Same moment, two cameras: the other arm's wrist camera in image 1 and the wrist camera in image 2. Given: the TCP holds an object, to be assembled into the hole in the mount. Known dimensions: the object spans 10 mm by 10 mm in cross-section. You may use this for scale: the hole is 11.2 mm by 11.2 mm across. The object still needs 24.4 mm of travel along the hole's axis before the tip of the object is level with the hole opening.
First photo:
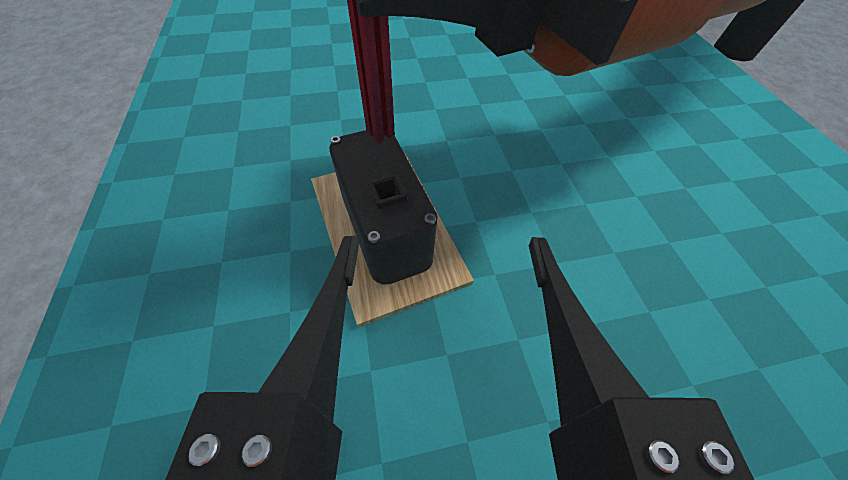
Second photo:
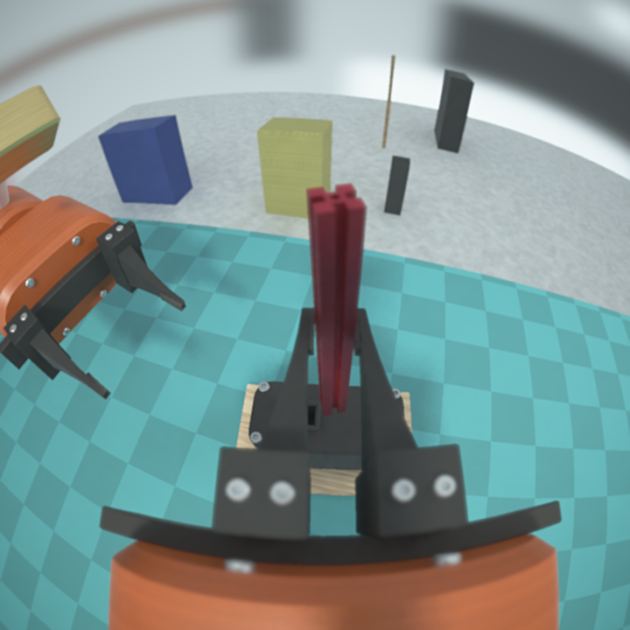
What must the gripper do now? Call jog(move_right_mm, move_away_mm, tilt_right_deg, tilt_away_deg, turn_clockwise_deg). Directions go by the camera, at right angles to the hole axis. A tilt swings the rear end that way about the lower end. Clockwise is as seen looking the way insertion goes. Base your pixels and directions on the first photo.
jog(0.6, -14.1, 0, 2, 16)
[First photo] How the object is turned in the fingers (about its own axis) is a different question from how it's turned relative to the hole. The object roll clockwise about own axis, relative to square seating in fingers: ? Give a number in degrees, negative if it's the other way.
-13
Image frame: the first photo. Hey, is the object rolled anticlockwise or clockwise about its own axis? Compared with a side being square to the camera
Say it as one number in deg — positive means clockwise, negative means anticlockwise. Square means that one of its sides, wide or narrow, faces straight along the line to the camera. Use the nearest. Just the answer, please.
-31
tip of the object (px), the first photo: (380, 133)
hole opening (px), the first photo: (387, 188)
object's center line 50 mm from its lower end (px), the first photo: (369, 26)
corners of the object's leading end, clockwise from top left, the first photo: (366, 132), (383, 123), (394, 135), (378, 143)
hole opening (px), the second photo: (304, 414)
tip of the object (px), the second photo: (332, 404)
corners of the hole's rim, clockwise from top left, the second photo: (295, 403), (315, 405), (314, 424), (293, 423)
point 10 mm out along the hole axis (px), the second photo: (303, 407)
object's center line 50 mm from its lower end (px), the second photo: (333, 345)
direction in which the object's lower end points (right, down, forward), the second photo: [0.04, 0.63, 0.78]
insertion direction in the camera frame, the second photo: [0.00, 0.62, 0.79]
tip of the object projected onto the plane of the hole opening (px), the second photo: (330, 421)
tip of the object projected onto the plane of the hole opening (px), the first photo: (384, 169)
